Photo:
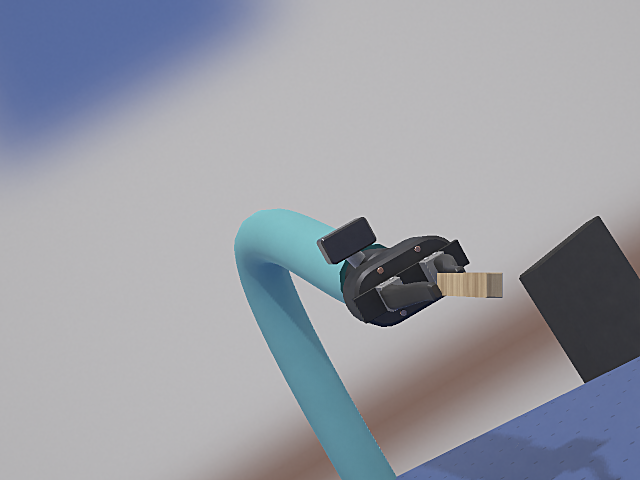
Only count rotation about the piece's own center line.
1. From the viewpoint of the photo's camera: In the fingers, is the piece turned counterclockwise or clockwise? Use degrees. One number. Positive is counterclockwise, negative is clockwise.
-30
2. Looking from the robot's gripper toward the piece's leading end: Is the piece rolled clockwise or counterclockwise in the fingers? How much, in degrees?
Counterclockwise, 30°
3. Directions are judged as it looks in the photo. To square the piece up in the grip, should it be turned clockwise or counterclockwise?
Counterclockwise
